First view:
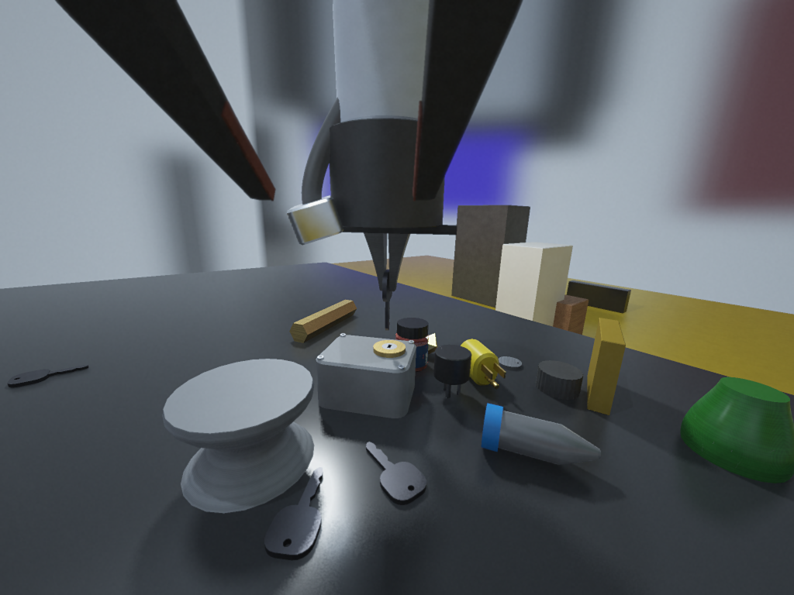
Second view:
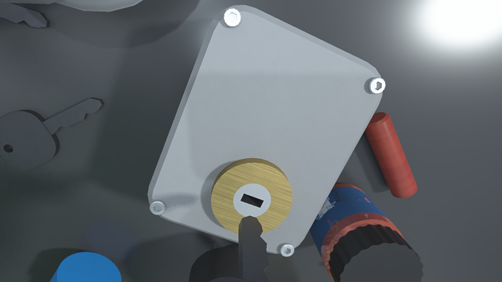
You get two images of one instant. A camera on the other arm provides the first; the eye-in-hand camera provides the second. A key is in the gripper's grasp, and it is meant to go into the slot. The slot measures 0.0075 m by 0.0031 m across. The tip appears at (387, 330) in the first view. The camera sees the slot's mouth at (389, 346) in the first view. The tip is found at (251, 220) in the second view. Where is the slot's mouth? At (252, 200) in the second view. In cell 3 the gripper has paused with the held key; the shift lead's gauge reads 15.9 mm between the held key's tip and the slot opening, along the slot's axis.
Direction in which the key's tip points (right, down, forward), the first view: [-0.02, 0.95, 0.31]
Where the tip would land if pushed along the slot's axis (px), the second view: (247, 194)
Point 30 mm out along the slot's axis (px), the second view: (262, 259)

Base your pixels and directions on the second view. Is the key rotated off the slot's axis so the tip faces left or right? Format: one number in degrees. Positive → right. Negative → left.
3

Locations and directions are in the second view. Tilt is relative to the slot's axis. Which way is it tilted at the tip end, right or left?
right
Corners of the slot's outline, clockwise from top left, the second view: (243, 193), (263, 200), (260, 207), (240, 200)

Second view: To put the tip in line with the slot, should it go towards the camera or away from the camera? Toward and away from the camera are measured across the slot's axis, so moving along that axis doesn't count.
Away

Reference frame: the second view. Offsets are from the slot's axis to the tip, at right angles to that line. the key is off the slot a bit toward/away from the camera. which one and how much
toward, 2.7 mm
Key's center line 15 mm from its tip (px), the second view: (253, 253)
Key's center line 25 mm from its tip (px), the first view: (387, 302)
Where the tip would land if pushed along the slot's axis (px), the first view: (387, 347)
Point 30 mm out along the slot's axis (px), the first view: (390, 313)
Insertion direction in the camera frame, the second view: [-0.07, -0.31, 0.95]

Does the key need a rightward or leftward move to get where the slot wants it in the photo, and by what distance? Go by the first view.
Rightward, 2.1 mm

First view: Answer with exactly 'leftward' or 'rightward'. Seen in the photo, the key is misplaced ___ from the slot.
leftward

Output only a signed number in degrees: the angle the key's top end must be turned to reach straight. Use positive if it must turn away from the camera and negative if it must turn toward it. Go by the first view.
3

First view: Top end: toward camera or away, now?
toward
